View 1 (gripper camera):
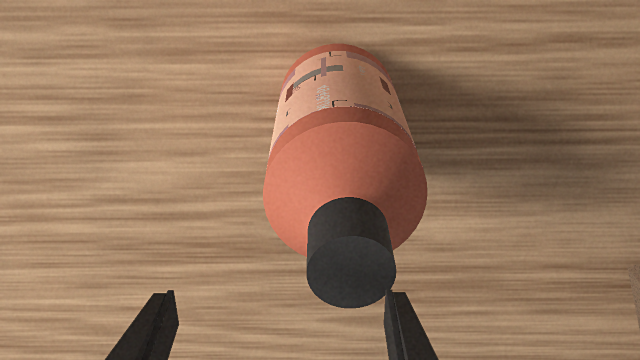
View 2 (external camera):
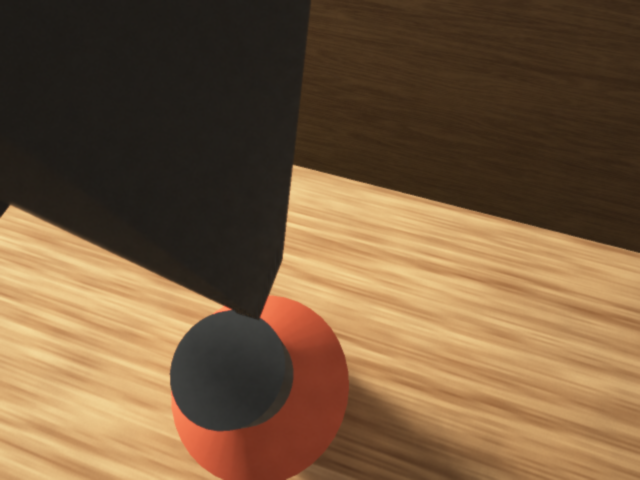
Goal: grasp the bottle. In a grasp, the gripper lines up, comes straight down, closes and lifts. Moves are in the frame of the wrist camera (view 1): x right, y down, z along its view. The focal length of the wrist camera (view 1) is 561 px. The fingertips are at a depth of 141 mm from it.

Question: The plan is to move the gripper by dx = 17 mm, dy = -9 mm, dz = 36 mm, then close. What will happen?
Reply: It's held firmly, and lifts cleanly.
